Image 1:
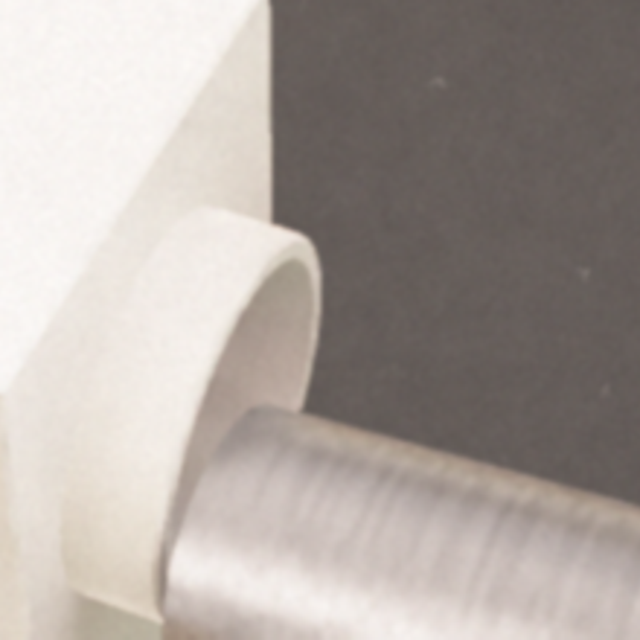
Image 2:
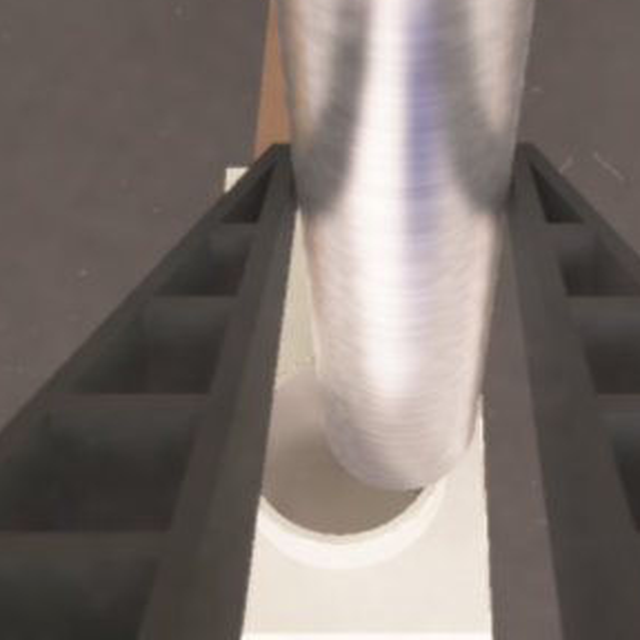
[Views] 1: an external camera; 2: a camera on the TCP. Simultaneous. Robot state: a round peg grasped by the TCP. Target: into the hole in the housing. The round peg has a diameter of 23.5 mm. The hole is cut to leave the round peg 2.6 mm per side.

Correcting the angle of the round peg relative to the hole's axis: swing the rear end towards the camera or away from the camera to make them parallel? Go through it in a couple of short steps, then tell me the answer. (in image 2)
If it were straight, the round peg would be seen about 28° from end-on
It's seen about 22° from end-on
Its rear end leans 28 - 22 = 6° towards the camera, so its tip points away from the camera
Answer: Away
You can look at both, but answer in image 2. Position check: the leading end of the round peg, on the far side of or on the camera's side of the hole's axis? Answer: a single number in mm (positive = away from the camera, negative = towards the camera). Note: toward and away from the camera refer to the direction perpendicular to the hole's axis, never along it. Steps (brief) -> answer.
Image 2: tip at (399, 415), hole at (342, 444)
Image 1: tip at (229, 550), hole at (243, 430)
Let g be the gap along the axis, d the offset away from image 2's camera, and s the offset to the right in image 2
s ≈ 8.9 mm
In image 2 it looks 3.5 mm out along the axis: 0.44 g + 0.89 d - 0.04 s = 3.5
In image 1 it looks 1.9 mm out along the axis: 0.96 g + 0.22 d - 0.14 s = 1.9
Solving: g = 2.6 mm, d = 3.1 mm
Answer: 3.1
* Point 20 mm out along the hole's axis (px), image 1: (477, 508)
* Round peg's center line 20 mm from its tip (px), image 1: (466, 620)
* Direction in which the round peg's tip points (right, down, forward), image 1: [-0.93, -0.20, 0.32]
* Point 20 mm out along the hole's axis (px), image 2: (337, 379)
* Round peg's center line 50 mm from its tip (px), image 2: (401, 254)
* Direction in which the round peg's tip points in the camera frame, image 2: [-0.01, 0.59, 0.81]
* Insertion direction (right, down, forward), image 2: [0.00, 0.66, 0.75]
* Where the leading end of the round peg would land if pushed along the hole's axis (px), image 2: (399, 423)
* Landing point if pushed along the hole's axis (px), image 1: (199, 539)
